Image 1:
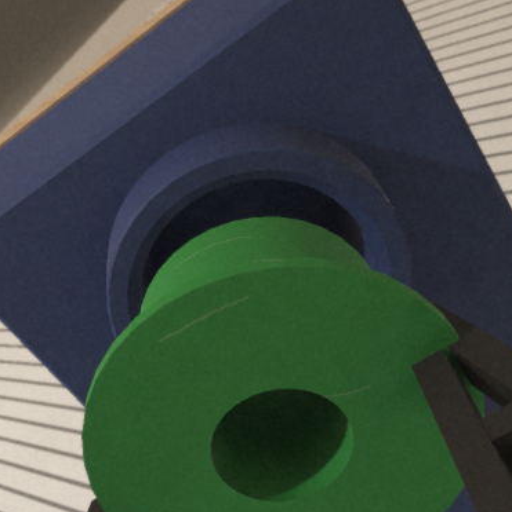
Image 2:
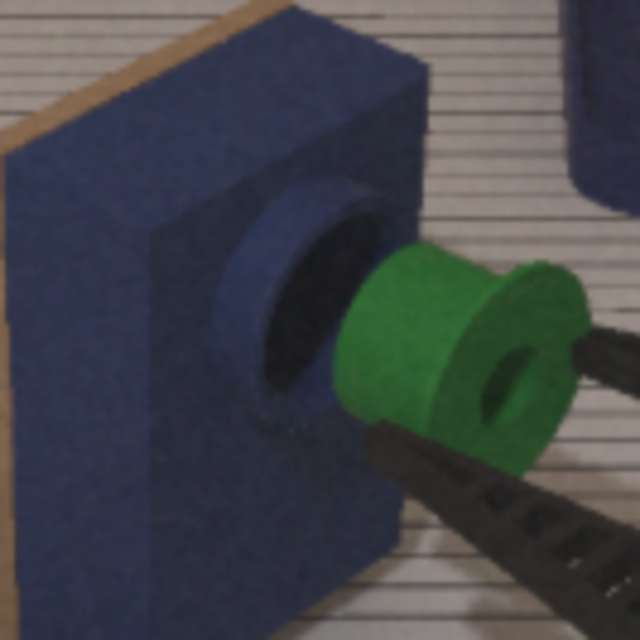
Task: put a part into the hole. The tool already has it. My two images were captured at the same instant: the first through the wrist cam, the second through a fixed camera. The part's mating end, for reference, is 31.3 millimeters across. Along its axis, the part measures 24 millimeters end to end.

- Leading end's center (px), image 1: x=260, y=331
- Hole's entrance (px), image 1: x=259, y=297
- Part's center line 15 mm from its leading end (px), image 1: x=272, y=398
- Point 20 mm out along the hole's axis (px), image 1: x=278, y=375
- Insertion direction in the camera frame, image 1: [-0.04, -0.59, 0.81]
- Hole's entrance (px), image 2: x=337, y=314
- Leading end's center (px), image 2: x=396, y=331
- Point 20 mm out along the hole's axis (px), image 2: x=428, y=360
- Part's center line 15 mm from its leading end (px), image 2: x=465, y=365
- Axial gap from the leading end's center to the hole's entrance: 12.8 mm
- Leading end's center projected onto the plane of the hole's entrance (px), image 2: x=337, y=301
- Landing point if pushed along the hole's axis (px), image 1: x=249, y=284
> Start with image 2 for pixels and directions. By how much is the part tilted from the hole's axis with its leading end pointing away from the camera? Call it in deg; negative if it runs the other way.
+1.8
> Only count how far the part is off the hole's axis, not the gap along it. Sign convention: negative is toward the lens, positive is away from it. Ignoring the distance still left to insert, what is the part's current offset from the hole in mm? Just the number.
-1.6
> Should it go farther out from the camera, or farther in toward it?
Farther out from the camera, 1.6 mm.
